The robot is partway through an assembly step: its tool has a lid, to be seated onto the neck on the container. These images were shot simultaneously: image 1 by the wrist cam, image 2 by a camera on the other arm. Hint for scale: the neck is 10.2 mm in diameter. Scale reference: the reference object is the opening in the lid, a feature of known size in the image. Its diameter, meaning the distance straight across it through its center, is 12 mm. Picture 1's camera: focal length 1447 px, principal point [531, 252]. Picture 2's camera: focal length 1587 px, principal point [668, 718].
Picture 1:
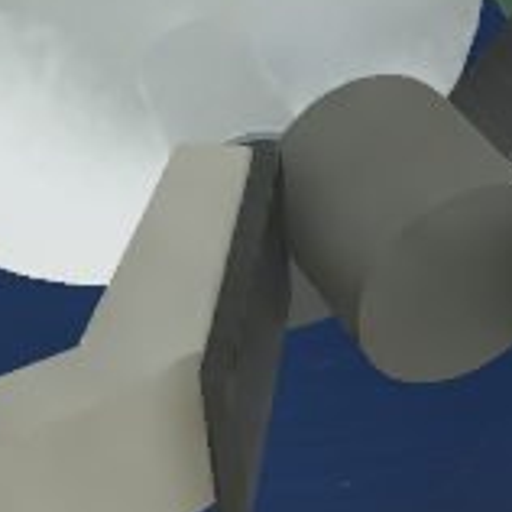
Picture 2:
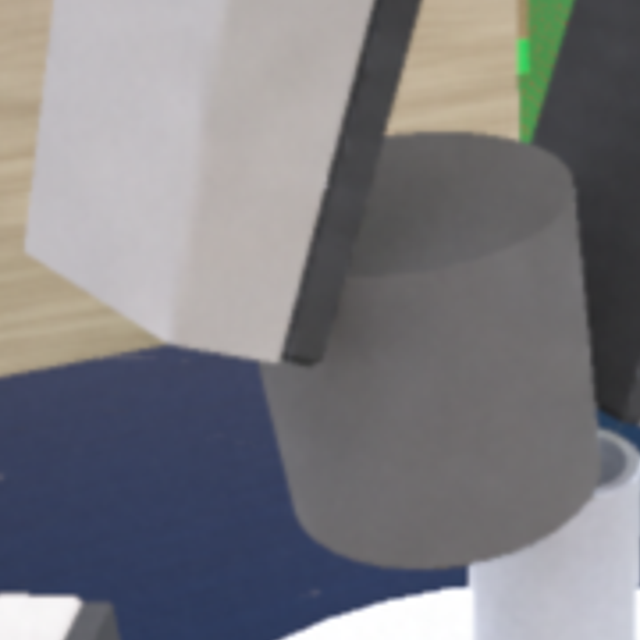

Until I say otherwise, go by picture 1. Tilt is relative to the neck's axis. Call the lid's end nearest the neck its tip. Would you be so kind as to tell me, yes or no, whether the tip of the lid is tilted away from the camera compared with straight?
No

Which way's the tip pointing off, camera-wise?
Toward the camera.

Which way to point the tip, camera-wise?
Away from the camera.

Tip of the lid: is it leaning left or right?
Left.

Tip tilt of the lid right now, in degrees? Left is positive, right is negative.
+8°

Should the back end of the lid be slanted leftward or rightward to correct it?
It should be slanted leftward.

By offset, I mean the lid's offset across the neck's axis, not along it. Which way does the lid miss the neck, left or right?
right
